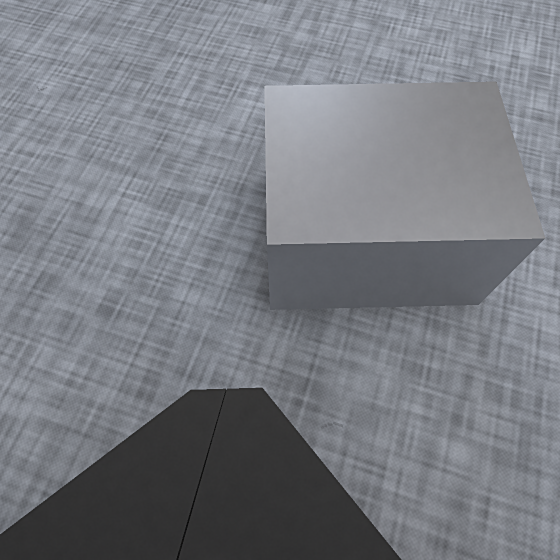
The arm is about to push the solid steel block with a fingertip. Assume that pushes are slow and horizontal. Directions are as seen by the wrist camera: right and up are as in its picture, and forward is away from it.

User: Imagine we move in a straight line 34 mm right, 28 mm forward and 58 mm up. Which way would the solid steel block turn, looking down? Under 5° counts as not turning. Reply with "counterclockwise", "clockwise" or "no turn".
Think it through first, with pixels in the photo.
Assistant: The push goes from (228, 409) to (370, 161).
In the photo, it goes mostly up.
The center of mass is at (377, 201). Projected to the push's height, it's at (381, 188).
The push's line passes left of the center of mass.
Pushing up, left of the center of mass, turns it clockwise.
Answer: clockwise
